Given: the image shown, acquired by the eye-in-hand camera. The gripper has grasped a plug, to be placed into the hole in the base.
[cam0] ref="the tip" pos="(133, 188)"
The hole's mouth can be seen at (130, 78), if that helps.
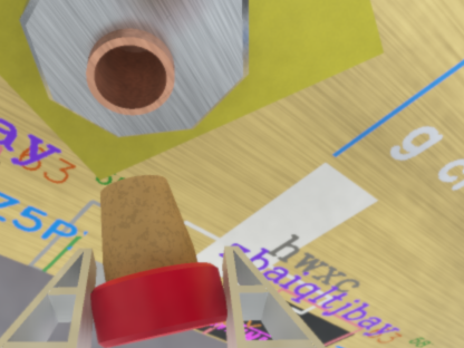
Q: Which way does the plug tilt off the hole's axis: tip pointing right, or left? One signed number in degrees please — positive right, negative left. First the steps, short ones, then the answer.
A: Tip at (133, 188)
20 mm back along its center line: (154, 284)
If it were straight, that would be at (129, 268)
The difference has a component of 27.5 px right
At about 5.36 px/mm, that's 27.5 / 5.36 = 5.1 mm
Its rear end leans asin(5.1 / 20) = 15° that way, so its tip points left
Final answer: -15
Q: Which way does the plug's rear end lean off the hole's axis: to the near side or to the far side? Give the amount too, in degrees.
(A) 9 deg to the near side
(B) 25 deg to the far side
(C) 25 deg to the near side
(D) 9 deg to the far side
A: B
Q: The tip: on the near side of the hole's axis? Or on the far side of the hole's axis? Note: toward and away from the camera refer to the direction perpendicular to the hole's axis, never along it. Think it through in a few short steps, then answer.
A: Tip at (133, 188), hole at (130, 78)
Gap along the axis ≈ 42.9 mm
Pushed straight in, it lands at (140, 68)
Its miss has a component of 10.9 px to the near side
Scale that way ≈ 3.4 px/mm
Offset = 10.9 / 3.4 = 3.2 mm
Final answer: Near side
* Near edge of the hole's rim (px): (132, 45)
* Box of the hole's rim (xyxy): [94, 45, 166, 108]
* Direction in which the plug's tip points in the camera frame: [-0.21, -0.96, 0.20]
